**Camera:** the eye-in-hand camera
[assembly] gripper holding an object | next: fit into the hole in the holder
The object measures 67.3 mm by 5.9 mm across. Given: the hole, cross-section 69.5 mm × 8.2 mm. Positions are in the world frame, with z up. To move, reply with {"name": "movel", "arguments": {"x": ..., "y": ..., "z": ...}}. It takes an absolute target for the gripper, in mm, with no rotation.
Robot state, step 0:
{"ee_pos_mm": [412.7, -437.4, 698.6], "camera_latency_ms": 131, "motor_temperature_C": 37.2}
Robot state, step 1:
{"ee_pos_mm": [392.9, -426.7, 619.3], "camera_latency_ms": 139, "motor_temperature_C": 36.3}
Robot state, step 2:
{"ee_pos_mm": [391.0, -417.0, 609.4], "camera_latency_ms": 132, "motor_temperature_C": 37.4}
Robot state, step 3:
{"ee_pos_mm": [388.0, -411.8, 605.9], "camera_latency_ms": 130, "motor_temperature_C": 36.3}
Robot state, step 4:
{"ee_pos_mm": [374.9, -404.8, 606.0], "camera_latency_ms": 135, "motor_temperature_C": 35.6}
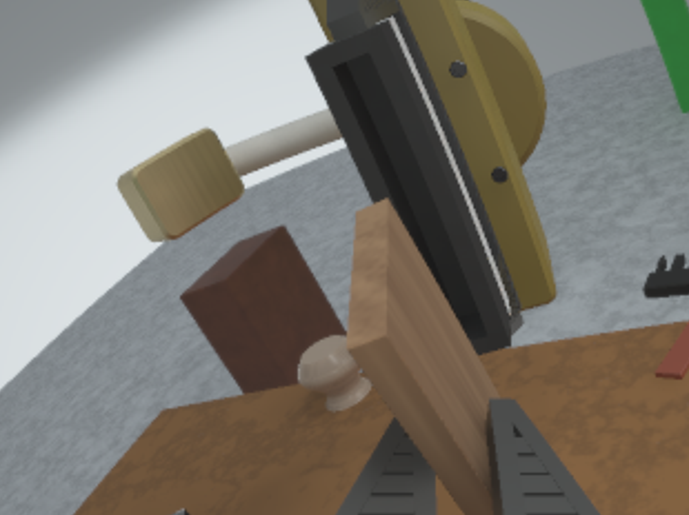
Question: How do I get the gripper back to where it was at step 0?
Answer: {"name": "movel", "arguments": {"x": 412.7, "y": -437.4, "z": 698.6}}
